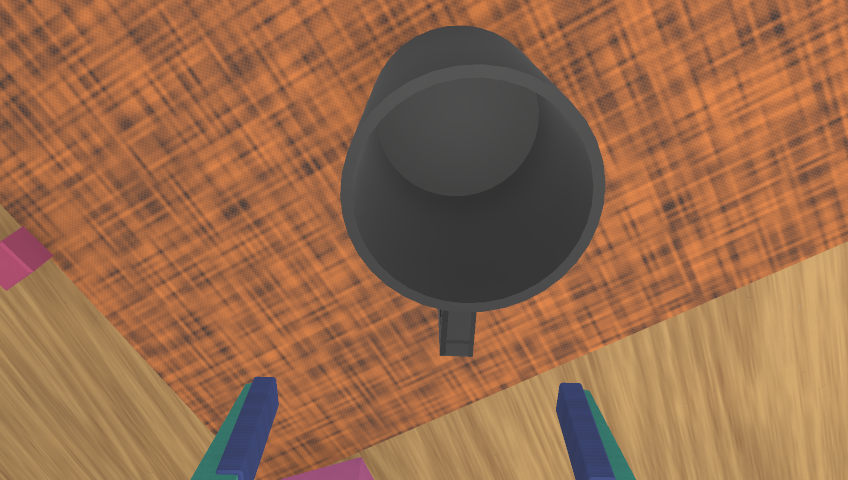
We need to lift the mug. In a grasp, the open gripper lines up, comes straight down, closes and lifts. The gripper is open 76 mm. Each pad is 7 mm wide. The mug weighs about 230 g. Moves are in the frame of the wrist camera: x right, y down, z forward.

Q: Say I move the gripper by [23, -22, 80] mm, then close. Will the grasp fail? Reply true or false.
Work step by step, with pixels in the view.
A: Open fingertips: [383, 286] and [571, 290]
Their height above the table: 52 mm
Way in: clear.
The fingers overlap it by 35 mm from their tips.
Width at the pads: 12 mm
Once gripped, the pads press on it head-on.
Weight: about 230 g
Center of mass: [461, 161], 51 mm horizontally from the middle of where it's gripped
The pads can hold that.
Answer: false

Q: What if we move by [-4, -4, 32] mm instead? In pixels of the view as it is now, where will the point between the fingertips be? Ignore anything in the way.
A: [407, 355]

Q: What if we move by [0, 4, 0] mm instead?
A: [417, 408]
